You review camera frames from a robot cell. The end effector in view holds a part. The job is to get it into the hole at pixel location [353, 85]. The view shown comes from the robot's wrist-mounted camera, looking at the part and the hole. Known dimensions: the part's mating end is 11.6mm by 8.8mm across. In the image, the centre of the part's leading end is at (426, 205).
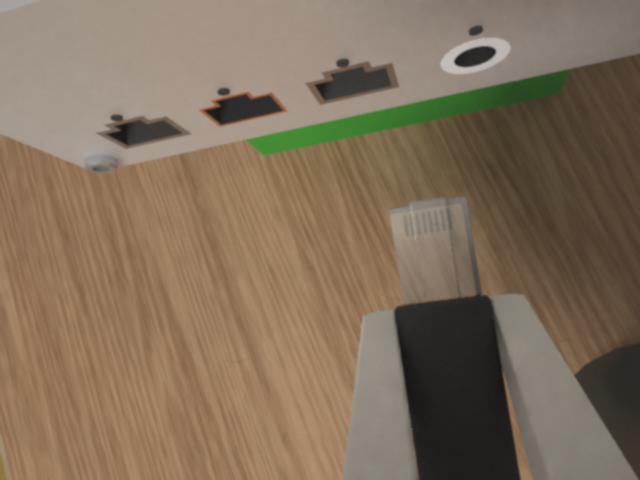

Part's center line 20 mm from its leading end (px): (446, 333)
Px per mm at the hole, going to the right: 6.0
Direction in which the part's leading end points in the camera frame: [-0.13, -0.98, 0.13]
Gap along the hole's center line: 22.2 mm
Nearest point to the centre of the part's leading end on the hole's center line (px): (371, 213)
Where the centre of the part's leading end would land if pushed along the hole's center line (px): (405, 75)

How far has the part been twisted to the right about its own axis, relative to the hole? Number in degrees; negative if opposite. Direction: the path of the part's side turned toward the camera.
6

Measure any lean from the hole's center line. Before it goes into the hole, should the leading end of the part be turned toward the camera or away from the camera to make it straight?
away

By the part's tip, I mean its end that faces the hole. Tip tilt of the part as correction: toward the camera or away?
As correction, the tip should be tilted 3° away from the camera.

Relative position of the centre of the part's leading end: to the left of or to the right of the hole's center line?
Right
